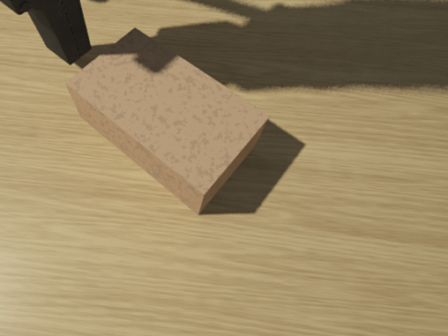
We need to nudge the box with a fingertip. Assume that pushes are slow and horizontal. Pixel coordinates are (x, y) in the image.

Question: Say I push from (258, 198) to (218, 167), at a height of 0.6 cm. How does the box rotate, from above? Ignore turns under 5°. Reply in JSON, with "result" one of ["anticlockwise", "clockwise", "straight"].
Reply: {"result": "straight"}
